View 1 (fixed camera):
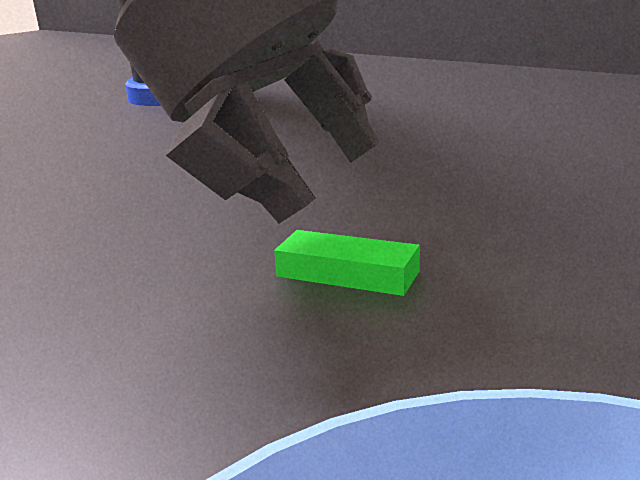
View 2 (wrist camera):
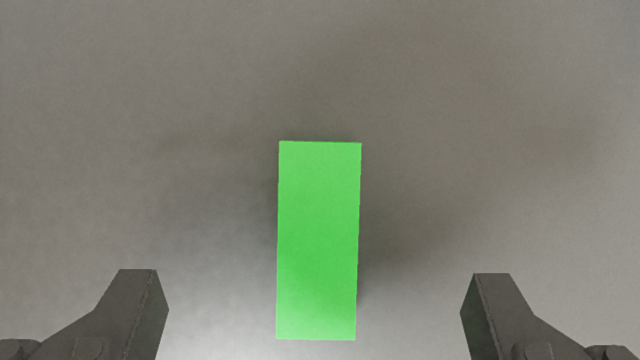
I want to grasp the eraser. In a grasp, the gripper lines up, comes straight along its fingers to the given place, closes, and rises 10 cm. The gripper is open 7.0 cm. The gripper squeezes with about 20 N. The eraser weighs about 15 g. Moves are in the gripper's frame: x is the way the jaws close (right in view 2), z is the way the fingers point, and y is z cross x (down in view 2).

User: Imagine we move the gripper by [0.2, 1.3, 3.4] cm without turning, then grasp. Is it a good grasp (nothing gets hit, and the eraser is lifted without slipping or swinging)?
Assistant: Yes.

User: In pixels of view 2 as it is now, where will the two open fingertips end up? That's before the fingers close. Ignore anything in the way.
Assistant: [205, 224] and [436, 226]

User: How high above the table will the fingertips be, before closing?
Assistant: 1.0 cm
